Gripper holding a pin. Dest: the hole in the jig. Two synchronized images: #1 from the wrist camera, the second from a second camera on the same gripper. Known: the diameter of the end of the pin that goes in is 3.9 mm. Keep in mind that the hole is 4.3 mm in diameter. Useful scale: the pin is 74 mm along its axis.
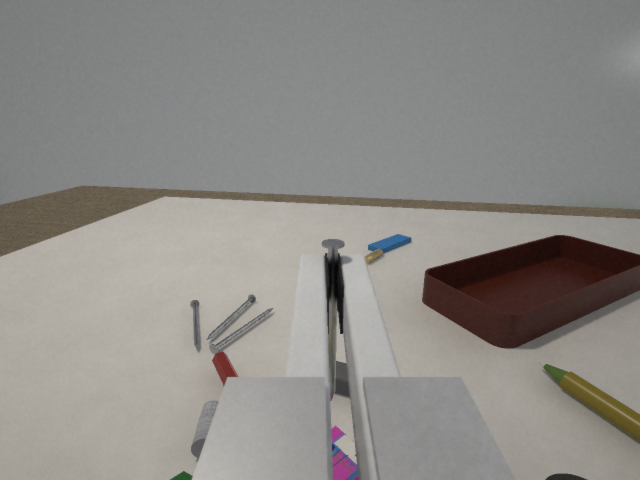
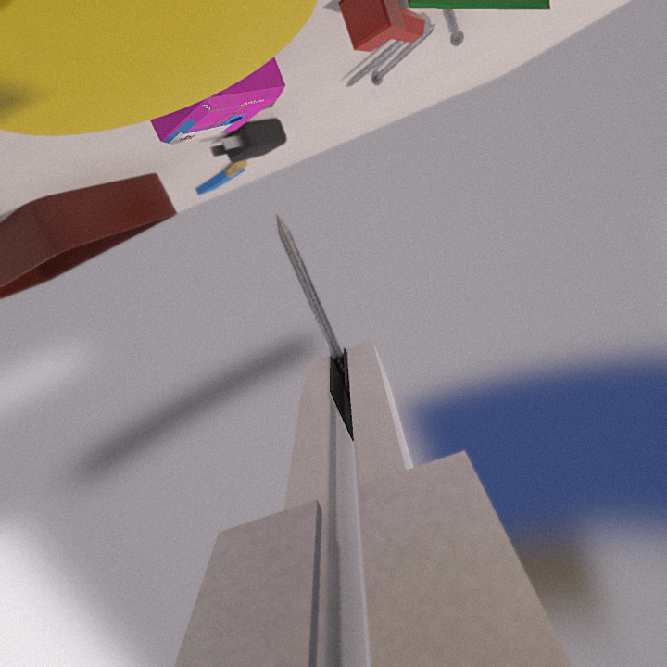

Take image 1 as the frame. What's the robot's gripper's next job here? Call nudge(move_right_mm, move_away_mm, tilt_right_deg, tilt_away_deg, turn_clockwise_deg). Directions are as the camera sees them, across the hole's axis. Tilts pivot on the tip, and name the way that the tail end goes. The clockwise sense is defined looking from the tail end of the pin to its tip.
nudge(0.0, 0.0, 0, 0, 0)
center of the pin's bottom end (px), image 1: [330, 400]
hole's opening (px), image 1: [330, 447]
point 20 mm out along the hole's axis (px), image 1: [330, 413]
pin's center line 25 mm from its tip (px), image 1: [331, 353]
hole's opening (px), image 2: [235, 120]
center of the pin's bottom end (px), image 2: [276, 214]
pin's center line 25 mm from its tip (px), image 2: [309, 289]
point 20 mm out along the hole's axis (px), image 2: [266, 190]
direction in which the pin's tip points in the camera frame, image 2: [-0.37, -0.88, -0.30]
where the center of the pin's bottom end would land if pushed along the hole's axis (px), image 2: [235, 120]
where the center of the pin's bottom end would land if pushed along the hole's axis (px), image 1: [330, 447]

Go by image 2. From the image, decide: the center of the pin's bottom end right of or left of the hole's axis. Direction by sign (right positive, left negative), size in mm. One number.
0
